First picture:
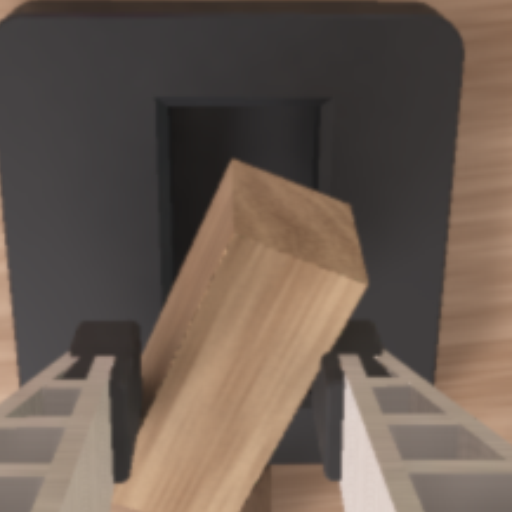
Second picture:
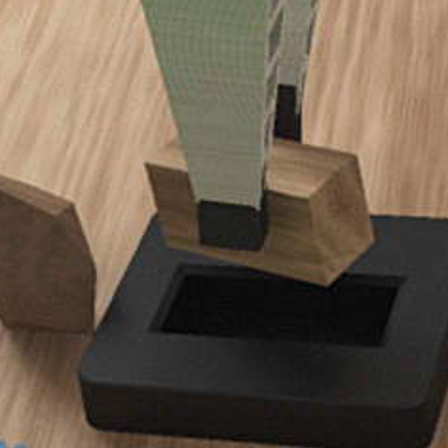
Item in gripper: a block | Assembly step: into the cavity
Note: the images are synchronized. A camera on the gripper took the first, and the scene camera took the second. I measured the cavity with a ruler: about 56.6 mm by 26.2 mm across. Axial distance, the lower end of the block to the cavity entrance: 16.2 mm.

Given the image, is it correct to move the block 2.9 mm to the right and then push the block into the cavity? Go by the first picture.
Not yet. Tilt the block's back end 6° toward the viewer, pivoting on its leading end. Roll it 23° anticlockwise, as seen from its back end. Then make that move, and push it straight in.
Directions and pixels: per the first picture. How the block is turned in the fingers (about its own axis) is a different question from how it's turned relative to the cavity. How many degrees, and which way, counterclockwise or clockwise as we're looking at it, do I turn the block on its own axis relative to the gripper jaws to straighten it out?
23 degrees counterclockwise
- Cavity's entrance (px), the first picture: (244, 263)
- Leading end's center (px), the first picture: (228, 309)
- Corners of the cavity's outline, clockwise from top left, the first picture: (167, 108), (321, 109), (311, 398), (175, 399)
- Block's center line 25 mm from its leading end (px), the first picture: (228, 399)
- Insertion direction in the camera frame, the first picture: [-0.03, -0.41, 0.91]
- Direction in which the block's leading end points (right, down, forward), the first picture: [-0.02, -0.50, 0.86]
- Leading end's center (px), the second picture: (268, 244)
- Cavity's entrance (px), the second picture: (278, 304)
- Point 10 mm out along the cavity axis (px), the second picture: (274, 271)
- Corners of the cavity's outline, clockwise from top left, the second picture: (184, 267), (399, 280), (378, 343), (156, 328)
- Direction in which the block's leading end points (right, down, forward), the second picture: [0.22, 0.77, 0.59]
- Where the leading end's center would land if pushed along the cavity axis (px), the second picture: (274, 297)
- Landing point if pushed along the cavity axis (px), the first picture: (228, 270)
